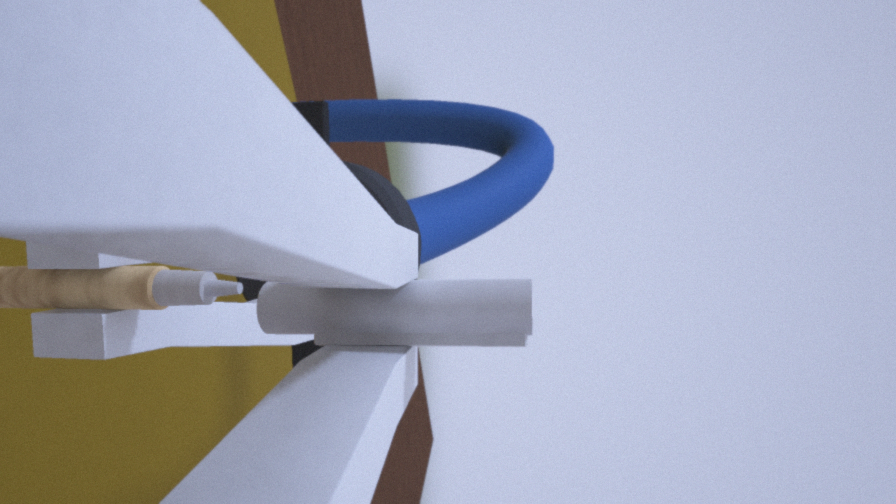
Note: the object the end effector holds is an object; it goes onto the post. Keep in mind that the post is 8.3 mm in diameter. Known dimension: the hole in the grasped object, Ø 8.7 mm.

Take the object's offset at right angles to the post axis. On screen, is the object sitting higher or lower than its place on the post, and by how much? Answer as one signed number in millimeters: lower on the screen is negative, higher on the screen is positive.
-4.2 mm
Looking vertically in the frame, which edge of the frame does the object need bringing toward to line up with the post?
The top edge
